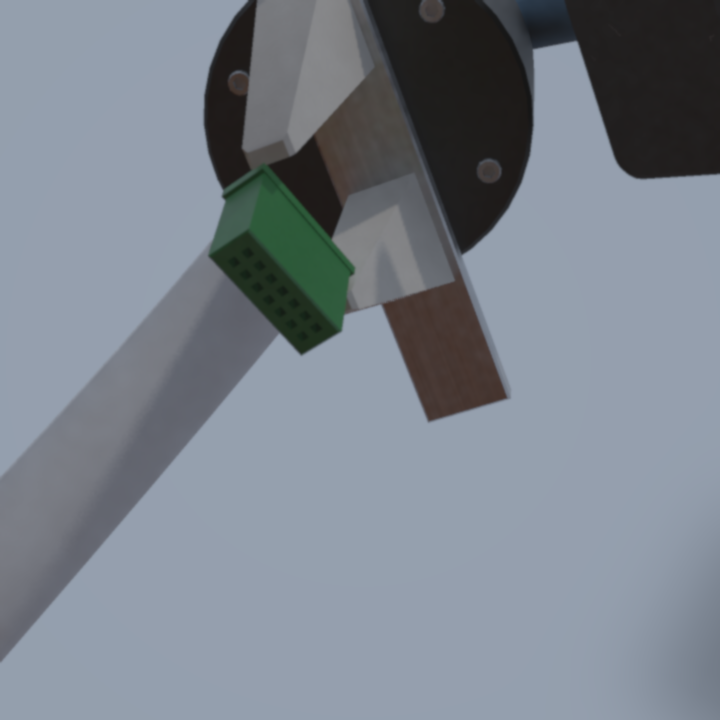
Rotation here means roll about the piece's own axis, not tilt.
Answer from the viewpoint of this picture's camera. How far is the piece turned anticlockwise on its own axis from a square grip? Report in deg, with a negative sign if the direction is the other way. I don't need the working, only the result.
15
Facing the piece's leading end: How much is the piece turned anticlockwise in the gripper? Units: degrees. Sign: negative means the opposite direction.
15
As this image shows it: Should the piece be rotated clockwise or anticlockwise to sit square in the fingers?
clockwise
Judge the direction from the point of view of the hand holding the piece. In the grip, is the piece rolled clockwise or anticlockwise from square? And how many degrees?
clockwise, 15 degrees
